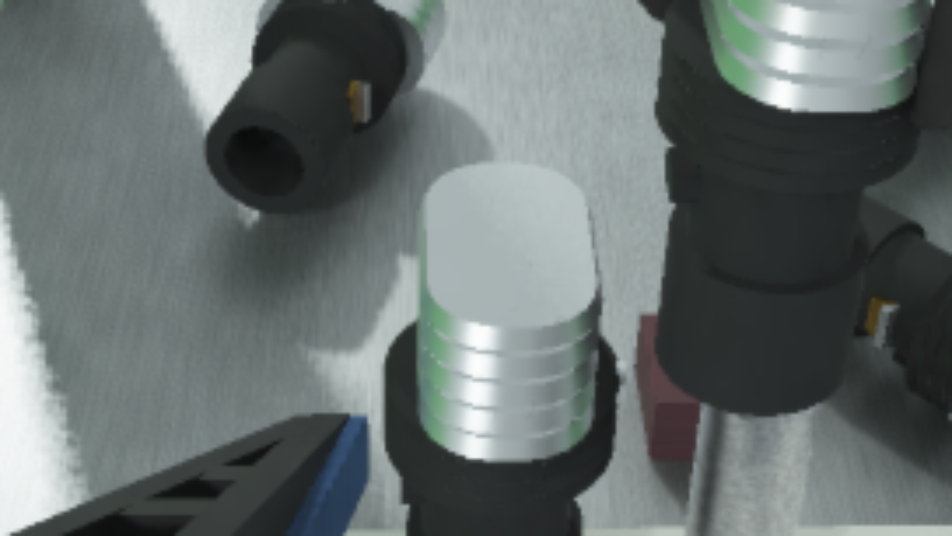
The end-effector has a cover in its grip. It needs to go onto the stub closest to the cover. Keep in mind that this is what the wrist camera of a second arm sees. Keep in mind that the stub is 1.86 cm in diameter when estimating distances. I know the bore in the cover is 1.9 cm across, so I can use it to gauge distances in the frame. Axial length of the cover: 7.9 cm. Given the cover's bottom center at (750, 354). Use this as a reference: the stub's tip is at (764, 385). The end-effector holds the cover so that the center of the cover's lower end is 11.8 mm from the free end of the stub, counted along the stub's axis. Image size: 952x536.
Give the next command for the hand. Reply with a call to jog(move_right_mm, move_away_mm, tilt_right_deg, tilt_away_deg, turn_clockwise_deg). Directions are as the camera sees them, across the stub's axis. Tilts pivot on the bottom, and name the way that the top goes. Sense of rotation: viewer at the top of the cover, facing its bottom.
jog(2.8, 7.7, 0, 0, 0)
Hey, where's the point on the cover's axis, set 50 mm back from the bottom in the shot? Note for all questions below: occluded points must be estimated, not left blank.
(795, 65)
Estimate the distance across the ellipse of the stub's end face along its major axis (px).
118 px
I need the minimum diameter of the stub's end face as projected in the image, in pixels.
75 px
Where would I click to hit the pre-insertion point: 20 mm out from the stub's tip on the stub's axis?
(780, 284)
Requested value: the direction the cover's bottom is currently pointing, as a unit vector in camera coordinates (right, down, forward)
[-0.08, 0.80, 0.60]
